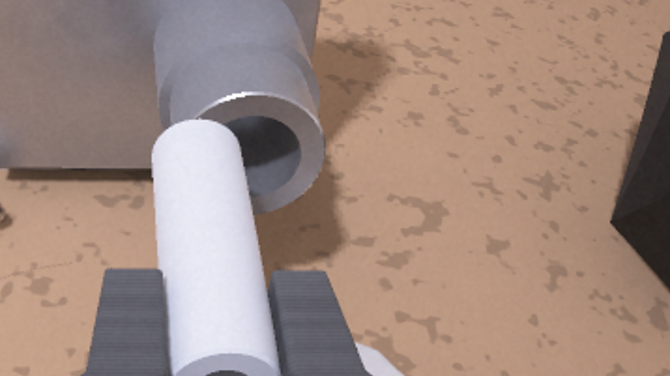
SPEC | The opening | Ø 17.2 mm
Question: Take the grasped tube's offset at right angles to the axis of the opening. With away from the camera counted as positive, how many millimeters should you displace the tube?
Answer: 10 mm

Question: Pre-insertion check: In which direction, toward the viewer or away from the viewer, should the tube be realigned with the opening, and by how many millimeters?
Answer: Away from the viewer, 10 mm

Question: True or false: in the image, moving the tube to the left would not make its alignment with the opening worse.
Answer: False

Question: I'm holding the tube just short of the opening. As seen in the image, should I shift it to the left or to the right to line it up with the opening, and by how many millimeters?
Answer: To the right, 9 mm
